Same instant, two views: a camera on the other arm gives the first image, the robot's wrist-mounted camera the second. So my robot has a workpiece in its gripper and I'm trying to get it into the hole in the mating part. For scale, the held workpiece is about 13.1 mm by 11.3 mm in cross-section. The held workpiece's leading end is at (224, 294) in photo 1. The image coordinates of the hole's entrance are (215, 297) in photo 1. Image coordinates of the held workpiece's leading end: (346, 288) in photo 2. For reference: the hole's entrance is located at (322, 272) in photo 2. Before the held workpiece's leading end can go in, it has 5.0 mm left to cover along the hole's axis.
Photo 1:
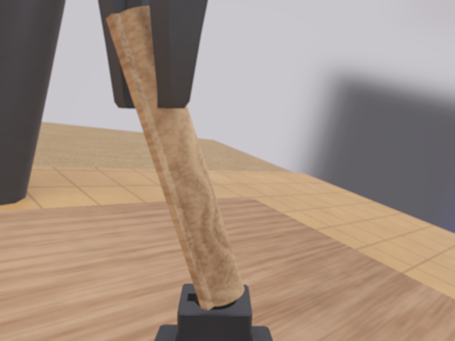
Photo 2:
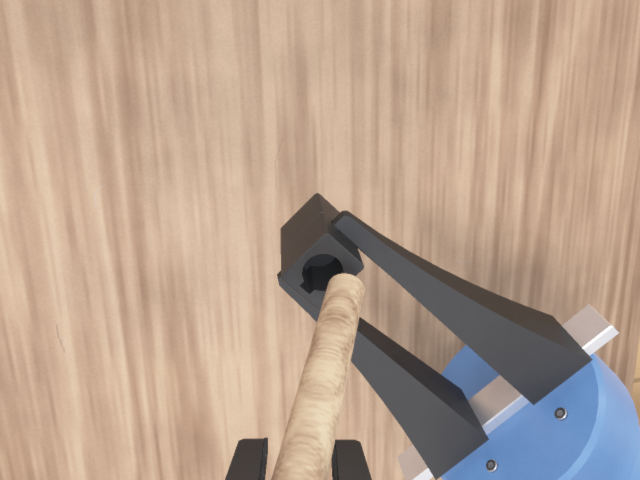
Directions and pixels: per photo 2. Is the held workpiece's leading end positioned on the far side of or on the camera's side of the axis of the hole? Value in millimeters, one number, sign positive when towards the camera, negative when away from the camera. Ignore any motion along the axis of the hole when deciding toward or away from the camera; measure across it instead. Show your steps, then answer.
Photo 2: leading end at (346, 288), hole at (322, 272)
Photo 1: leading end at (224, 294), hole at (215, 297)
Let g be the gap along the axis, d the offset away from photo 2's camera, and s the offset to the right in photo 2
s ≈ 6.0 mm
In photo 2 it looks 6.0 mm out along the axis: 0.45 g + 0.89 d - 0.04 s = 6.0
In photo 1 it looks 0.8 mm out along the axis: 0.86 g - 0.42 d - 0.28 s = 0.8
Solving: g = 5.1 mm, d = 4.5 mm
So: -4.5
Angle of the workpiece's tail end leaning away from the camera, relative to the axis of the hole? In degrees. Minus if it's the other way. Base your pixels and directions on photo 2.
8
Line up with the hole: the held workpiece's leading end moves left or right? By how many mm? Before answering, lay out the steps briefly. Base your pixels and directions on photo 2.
Leading end at (346, 288), hole at (322, 272)
Gap along the axis ≈ 5.0 mm
Pushed straight in, it lands at (344, 280)
Its miss has a component of 19.2 px right
Scale that way ≈ 3.2 px/mm
Offset = 19.2 / 3.2 = 6.0 mm
So: 6.0 mm left
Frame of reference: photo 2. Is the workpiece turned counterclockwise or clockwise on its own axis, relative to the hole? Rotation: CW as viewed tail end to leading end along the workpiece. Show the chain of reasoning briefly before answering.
Across its leading end, its midline runs from (328, 286) to (364, 290)
Matched to the hole, that would run from (333, 276) to (358, 299)
So it's rolled about 43° counterclockwise
So: Counterclockwise
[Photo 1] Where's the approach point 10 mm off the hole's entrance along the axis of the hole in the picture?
(216, 266)
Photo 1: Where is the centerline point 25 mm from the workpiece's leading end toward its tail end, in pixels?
(197, 209)
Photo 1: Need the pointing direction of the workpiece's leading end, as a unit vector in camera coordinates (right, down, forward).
[0.29, 0.95, 0.14]
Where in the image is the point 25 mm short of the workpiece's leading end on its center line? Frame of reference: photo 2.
(332, 346)
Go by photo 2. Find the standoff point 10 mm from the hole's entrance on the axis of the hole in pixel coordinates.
(325, 287)
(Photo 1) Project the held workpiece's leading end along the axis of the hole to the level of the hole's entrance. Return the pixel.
(224, 311)
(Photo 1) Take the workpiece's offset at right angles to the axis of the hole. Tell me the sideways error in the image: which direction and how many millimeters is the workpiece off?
Right, 2.6 mm
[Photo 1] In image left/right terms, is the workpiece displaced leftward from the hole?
No
